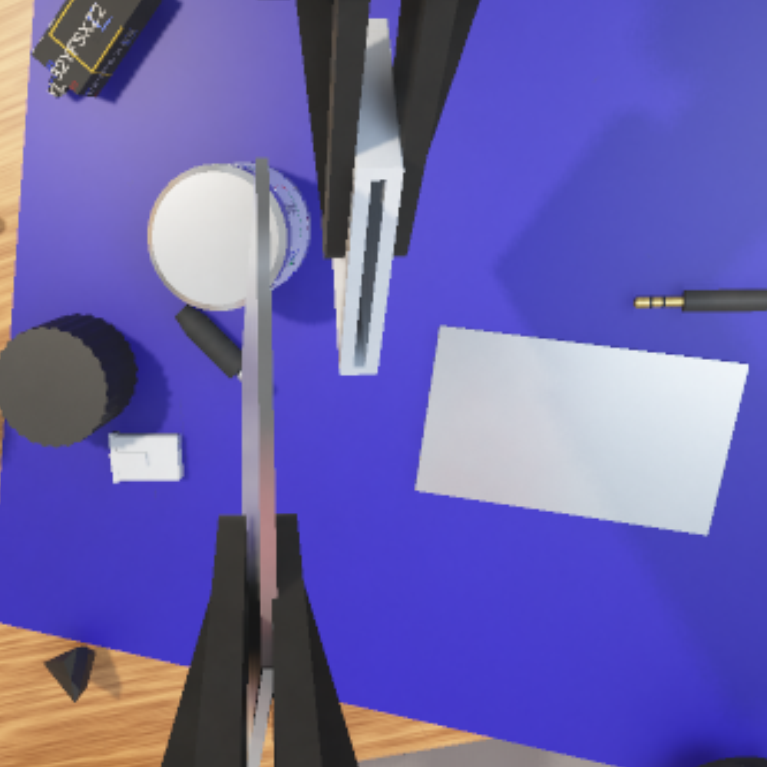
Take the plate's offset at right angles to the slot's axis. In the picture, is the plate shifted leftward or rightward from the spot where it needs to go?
It's shifted leftward.
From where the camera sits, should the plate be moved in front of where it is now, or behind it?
behind
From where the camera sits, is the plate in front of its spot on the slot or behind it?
in front
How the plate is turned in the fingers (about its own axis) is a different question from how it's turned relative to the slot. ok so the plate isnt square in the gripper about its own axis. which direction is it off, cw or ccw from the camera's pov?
cw
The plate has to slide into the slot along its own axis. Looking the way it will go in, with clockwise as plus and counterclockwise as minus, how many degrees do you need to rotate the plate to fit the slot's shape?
-4.0°
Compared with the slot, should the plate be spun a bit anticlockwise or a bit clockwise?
anticlockwise
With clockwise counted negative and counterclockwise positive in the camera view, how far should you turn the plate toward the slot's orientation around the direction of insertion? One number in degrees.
+4.0°
